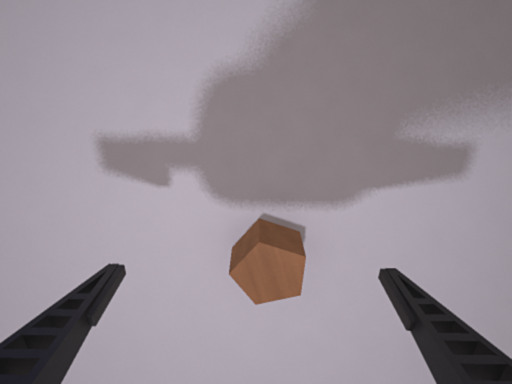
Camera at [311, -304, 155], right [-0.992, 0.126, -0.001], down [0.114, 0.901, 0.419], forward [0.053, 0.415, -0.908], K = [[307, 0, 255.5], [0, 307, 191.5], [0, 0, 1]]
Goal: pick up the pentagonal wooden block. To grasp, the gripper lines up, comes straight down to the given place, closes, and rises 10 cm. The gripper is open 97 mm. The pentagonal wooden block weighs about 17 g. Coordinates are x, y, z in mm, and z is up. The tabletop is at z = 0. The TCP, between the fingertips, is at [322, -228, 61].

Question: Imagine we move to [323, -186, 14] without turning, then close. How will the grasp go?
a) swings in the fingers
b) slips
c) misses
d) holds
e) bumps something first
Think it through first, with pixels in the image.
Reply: Open fingertips: [176, 275] and [344, 278]
Their height above the table: 14 mm
Way in: clear.
The fingers overlap it by 10 mm from their tips.
Width at the pads: 33 mm
Once gripped, the pads press on it about 20° from head-on.
Weight: about 17 g
Center of mass: [269, 261], 10 mm horizontally from the middle of where it's gripped
The pads can hold that.
Answer: d
